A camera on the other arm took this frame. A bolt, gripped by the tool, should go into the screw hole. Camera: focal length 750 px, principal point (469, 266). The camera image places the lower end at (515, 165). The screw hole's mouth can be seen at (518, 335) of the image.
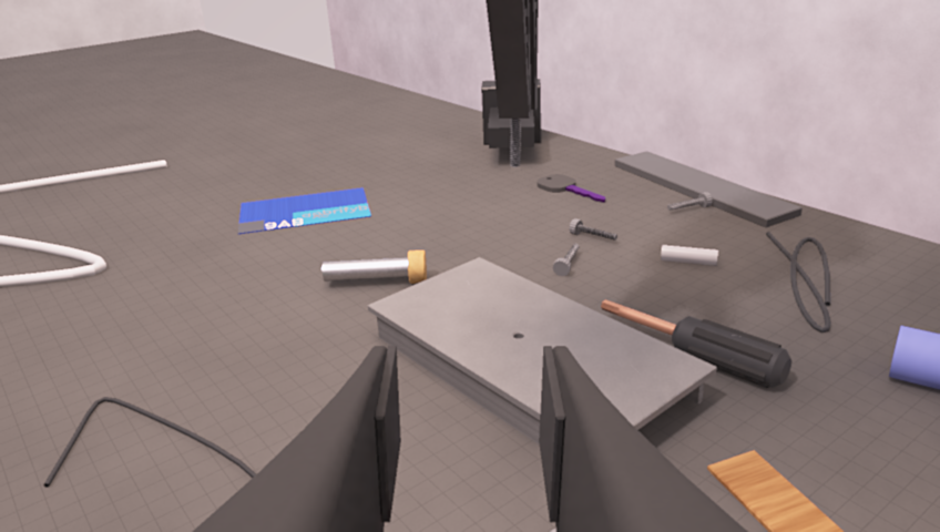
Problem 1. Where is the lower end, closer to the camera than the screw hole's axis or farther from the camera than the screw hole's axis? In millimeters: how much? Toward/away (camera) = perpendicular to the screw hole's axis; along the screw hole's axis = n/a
farther, 3.5 mm
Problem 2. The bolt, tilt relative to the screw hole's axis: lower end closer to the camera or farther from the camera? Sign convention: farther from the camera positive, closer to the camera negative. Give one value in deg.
2.5
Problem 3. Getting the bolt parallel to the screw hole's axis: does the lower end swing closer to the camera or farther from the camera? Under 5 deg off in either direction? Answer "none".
none
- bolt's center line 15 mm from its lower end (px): (515, 128)
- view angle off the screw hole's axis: 57.8 deg
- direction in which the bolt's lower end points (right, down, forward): [0.02, 0.87, 0.49]
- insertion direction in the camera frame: [0.05, 0.89, 0.45]
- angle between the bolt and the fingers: 5.2 deg
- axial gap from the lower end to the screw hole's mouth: 75.9 mm
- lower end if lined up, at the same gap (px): (514, 168)
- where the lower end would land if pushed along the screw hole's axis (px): (519, 330)
